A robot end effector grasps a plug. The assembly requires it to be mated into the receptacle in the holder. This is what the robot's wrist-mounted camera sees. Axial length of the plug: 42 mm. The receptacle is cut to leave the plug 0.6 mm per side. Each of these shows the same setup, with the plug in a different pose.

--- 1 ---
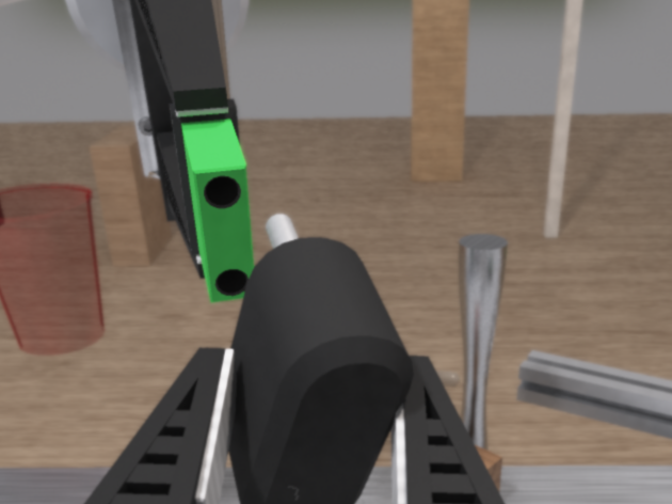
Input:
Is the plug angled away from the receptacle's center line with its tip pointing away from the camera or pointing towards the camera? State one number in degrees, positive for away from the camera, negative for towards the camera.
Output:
0
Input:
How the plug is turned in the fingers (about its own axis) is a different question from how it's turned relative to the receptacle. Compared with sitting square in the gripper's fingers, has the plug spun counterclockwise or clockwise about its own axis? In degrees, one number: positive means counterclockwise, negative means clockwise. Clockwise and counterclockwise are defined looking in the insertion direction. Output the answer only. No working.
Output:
-16
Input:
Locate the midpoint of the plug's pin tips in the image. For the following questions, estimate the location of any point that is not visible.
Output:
(265, 272)
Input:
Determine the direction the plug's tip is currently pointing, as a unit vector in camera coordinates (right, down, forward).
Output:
[-0.29, -0.67, 0.68]
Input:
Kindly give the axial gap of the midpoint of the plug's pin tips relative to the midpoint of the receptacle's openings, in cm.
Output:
1.07

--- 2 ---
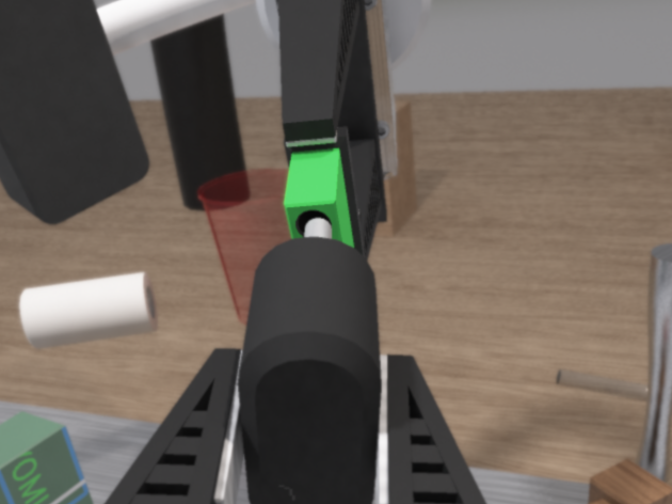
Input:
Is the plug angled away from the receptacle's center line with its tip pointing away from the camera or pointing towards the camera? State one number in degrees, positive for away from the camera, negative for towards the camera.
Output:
+5
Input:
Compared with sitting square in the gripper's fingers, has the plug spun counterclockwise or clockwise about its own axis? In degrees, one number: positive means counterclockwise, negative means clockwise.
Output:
0
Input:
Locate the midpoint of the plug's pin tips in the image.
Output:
(318, 277)
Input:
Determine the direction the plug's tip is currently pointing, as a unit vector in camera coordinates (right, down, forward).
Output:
[-0.03, -0.66, 0.75]
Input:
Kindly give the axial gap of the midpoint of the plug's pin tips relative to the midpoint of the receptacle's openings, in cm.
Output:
0.63

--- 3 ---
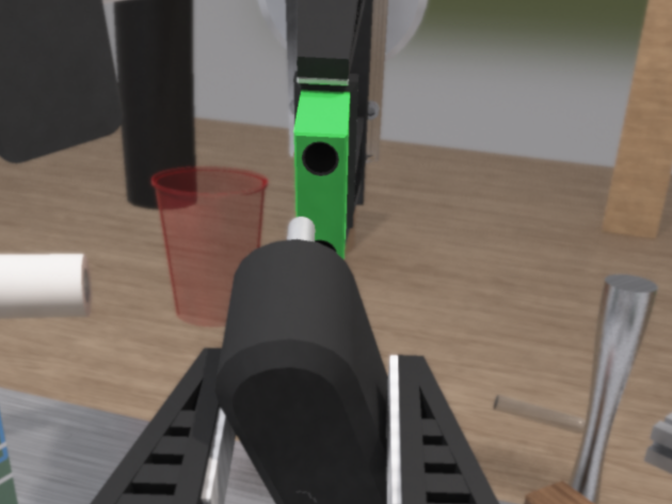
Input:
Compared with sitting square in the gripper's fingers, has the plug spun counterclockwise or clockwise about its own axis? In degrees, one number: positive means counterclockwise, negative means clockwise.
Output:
+17
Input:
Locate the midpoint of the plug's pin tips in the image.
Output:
(319, 273)
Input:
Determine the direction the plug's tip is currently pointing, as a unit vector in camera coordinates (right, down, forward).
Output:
[-0.04, -0.68, 0.73]
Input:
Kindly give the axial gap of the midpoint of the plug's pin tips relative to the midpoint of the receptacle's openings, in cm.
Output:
1.08

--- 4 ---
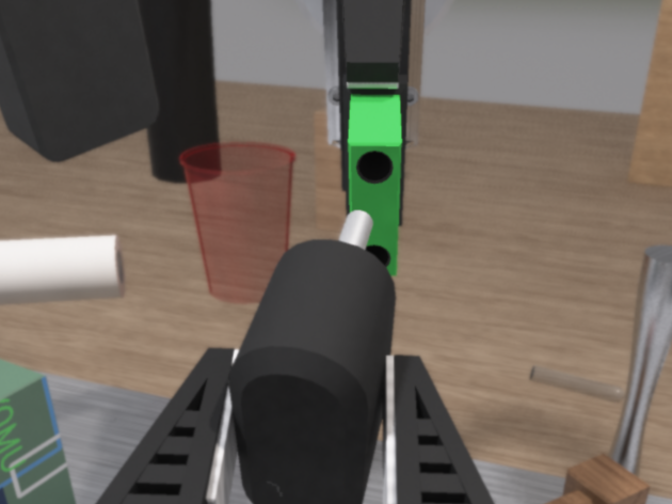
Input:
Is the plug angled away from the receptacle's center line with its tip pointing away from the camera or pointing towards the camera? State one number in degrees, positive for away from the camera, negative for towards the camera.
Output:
0
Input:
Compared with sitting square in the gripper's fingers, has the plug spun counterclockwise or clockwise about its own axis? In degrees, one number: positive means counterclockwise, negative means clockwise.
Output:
0
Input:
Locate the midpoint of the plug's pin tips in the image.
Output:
(358, 267)
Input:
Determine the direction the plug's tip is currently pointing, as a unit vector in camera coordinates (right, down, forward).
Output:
[0.18, -0.71, 0.68]
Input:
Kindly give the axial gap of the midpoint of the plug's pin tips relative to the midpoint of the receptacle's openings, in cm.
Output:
1.12

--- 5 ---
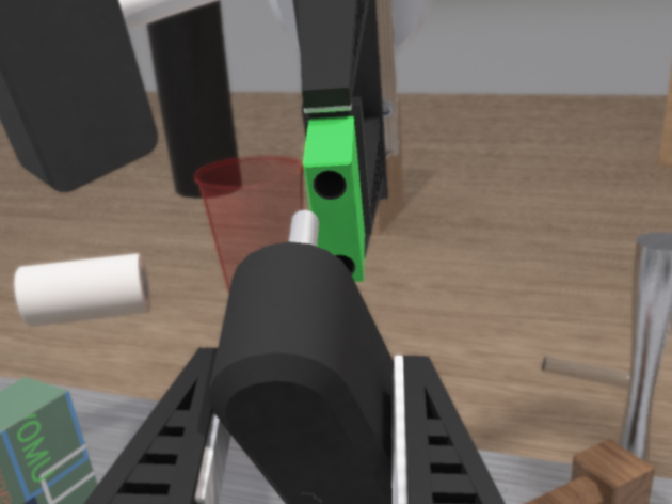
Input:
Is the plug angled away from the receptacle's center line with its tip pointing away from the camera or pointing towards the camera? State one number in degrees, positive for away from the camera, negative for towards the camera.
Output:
-1
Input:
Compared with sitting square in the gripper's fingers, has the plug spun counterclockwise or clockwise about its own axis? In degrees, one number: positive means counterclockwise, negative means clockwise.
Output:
+23
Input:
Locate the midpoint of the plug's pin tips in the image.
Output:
(327, 263)
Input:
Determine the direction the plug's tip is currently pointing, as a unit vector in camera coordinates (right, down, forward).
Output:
[0.00, -0.73, 0.69]
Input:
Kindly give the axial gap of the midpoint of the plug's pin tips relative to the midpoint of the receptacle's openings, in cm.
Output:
1.95

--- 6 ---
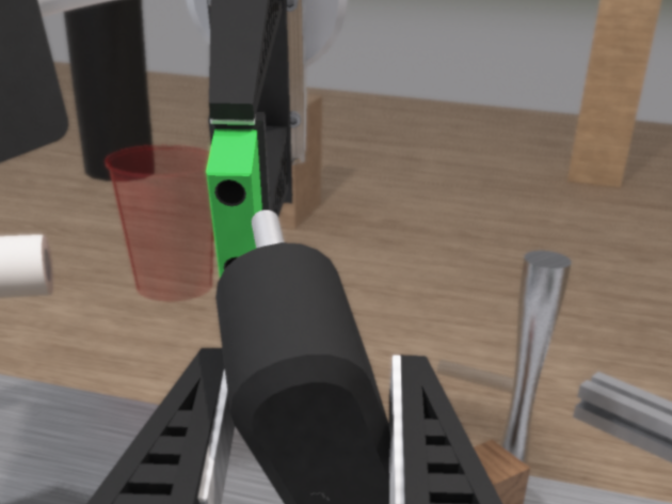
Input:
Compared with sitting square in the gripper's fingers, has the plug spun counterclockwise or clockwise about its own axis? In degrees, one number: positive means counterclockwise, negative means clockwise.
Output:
+16
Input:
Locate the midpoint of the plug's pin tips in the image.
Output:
(283, 263)
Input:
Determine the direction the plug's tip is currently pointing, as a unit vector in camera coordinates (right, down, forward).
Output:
[-0.22, -0.72, 0.66]
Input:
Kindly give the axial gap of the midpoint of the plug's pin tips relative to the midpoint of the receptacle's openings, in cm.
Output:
3.00

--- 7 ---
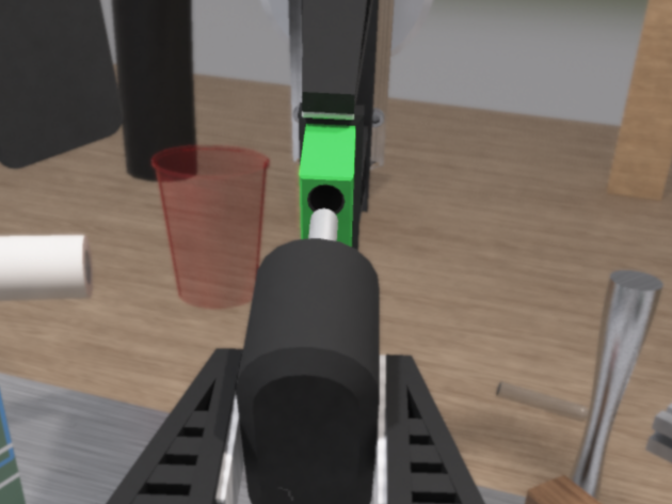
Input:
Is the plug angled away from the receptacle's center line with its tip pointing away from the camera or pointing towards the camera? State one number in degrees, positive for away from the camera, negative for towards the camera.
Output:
0
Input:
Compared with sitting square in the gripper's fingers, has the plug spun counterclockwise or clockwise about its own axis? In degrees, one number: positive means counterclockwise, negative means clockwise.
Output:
0
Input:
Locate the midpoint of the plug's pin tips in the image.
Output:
(324, 265)
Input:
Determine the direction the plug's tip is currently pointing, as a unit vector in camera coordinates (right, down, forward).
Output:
[0.00, -0.72, 0.70]
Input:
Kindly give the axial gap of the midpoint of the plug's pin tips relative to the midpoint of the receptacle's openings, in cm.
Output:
0.52

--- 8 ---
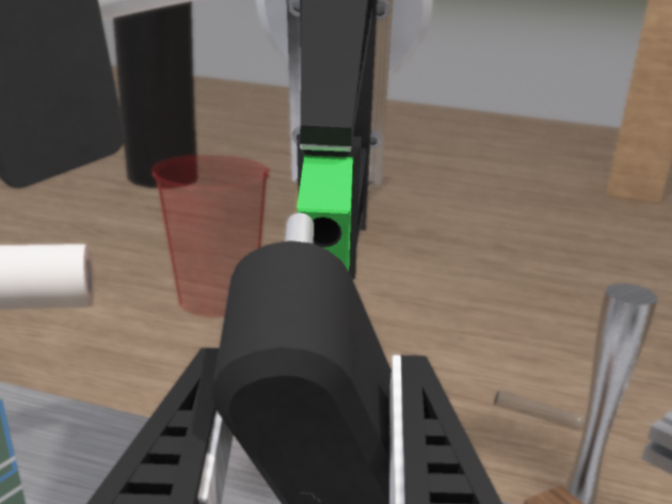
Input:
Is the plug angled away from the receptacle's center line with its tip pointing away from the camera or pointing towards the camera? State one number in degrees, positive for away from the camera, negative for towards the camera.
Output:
+1
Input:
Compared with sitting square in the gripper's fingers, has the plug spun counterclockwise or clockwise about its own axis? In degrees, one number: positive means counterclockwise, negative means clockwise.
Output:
+20
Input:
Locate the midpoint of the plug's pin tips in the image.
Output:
(320, 267)
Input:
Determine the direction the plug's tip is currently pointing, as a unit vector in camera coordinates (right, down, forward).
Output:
[-0.03, -0.71, 0.71]
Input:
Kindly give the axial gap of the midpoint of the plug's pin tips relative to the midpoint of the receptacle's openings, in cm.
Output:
0.44
